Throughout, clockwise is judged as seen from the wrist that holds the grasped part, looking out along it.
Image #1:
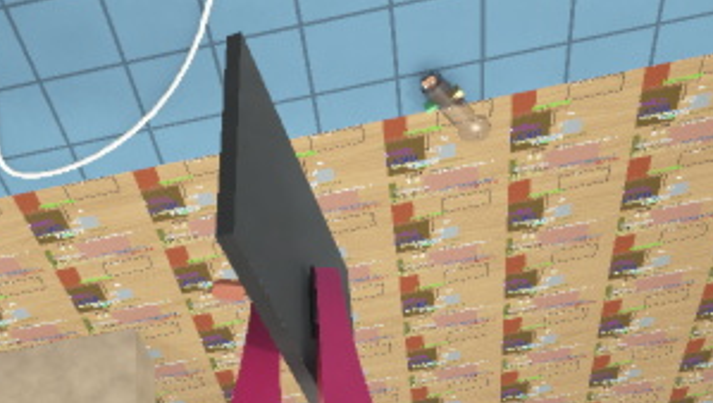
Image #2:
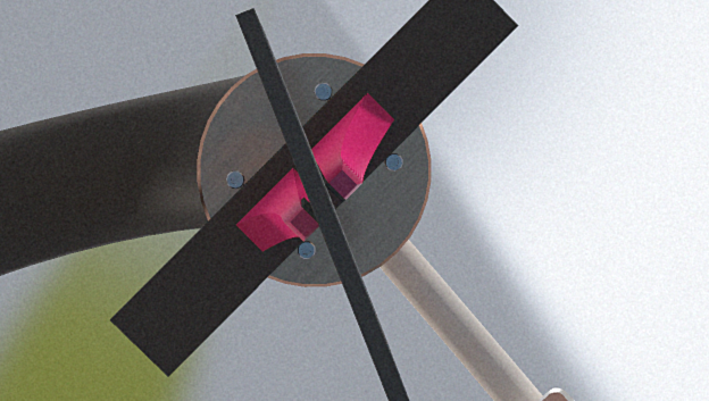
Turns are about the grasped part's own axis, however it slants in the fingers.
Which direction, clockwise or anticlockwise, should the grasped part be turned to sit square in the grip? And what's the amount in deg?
Clockwise, 23 degrees

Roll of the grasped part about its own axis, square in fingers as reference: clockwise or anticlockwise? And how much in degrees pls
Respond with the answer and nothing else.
Anticlockwise, 23 degrees
